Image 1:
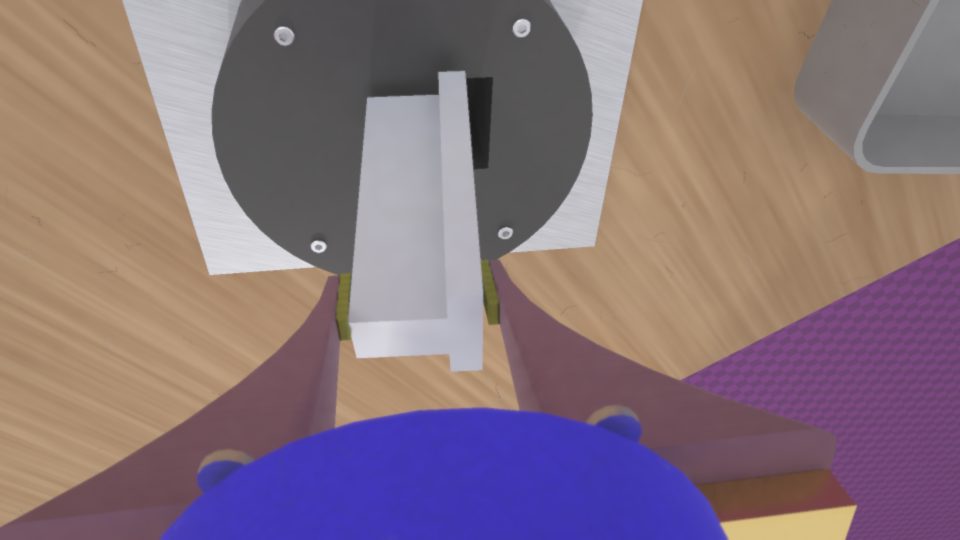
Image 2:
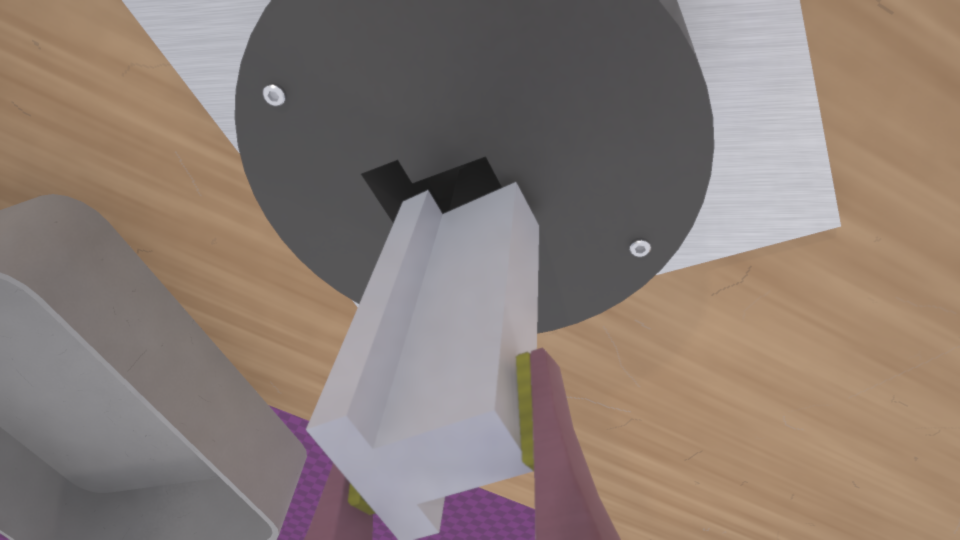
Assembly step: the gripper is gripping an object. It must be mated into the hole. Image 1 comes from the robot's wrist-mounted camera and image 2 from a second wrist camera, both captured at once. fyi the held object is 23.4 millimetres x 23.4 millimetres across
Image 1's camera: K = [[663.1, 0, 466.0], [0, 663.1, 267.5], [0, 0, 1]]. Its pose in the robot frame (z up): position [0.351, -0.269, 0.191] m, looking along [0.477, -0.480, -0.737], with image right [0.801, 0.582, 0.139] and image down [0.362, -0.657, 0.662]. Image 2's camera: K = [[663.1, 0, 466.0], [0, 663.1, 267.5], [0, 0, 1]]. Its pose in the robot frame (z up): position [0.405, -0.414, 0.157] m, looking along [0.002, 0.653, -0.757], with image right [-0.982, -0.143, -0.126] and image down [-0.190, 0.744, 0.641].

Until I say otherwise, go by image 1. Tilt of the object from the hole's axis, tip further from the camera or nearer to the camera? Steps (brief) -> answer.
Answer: Tip at [418, 114]
50 mm back along its center line: [417, 269]
If it were straight, that would be at [440, 244]
The difference has a component of 22.3 px further from the camera
At about 3.93 px/mm, that's 22.3 / 3.93 = 5.7 mm
Its rear end leans asin(5.7 / 50) = 7° that way, so its tip points nearer to the camera
Answer: nearer
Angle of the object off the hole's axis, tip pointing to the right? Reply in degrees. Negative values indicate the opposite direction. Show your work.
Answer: Tip at [418, 114]
50 mm back along its center line: [417, 269]
If it were straight, that would be at [440, 244]
The difference has a component of 28.1 px to the left
At about 5.21 px/mm, that's 28.1 / 5.21 = 5.4 mm
Its rear end leans asin(5.4 / 50) = 6° that way, so its tip points to the right
Answer: 6
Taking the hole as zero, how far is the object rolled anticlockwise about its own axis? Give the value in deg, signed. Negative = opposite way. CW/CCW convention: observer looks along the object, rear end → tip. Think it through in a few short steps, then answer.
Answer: Across its tip, its midline runs from [370, 116] to [465, 112]
Matched to the hole, that would run from [369, 114] to [465, 114]
So it's rolled about 3° anticlockwise
Answer: 3
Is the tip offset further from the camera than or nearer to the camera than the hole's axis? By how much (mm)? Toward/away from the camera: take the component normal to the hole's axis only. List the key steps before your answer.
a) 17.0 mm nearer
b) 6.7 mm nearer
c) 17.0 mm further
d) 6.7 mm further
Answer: Image 1: tip at [418, 114], hole at [439, 127]
Image 2: tip at [477, 225], hole at [444, 203]
Let g be the gap along the axis, d the offset away from image 1's camera, and s the offset to the right in image 1
s ≈ -4.6 mm
In image 1 it looks -4.1 mm out along the axis: 0.51 g + 0.86 d + 0.02 s = -4.1
In image 2 it looks 2.7 mm out along the axis: 0.58 g - 0.53 d + 0.61 s = 2.7
Solving: g = 3.4 mm, d = -6.7 mm
Answer: b
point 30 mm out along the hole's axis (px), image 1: [454, 196]
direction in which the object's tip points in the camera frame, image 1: [-0.05, -0.76, 0.65]
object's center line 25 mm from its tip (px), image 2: [465, 289]
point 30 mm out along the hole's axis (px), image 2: [419, 297]
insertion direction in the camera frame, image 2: [0.13, -0.64, 0.76]
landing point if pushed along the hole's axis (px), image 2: [479, 216]
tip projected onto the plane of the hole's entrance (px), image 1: [416, 108]
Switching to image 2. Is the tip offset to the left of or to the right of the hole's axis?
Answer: right
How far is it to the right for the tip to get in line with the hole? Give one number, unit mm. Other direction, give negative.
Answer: -8.0
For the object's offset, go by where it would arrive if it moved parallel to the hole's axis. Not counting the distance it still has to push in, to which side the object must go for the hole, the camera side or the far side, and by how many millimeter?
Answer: To the camera side, 1.2 mm.
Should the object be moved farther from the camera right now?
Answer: No
